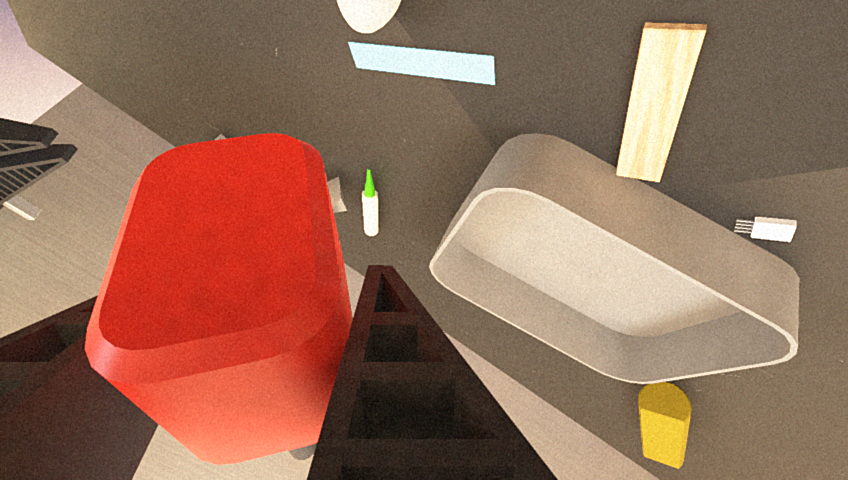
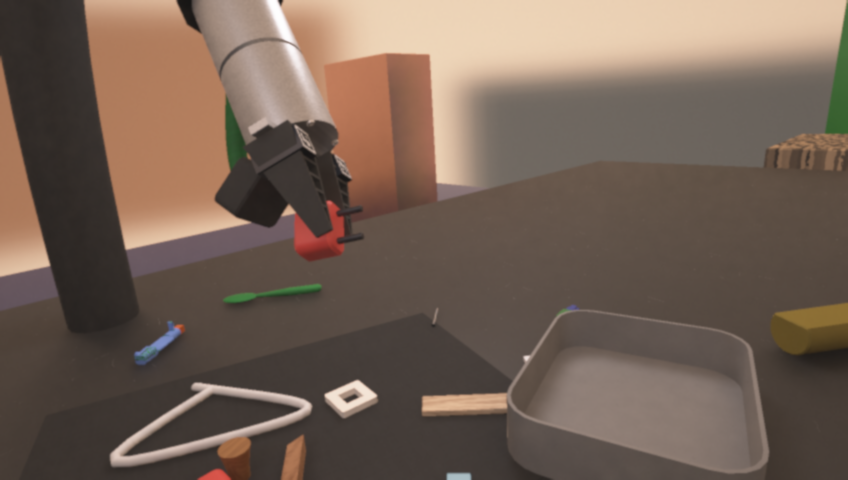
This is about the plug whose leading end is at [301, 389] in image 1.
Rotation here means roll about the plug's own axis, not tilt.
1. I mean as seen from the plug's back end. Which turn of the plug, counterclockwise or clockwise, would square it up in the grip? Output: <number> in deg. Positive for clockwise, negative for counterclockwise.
+14

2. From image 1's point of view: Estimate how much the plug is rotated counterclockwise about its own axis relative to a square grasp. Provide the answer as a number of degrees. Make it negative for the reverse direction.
+14

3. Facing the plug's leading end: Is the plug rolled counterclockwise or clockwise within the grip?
clockwise
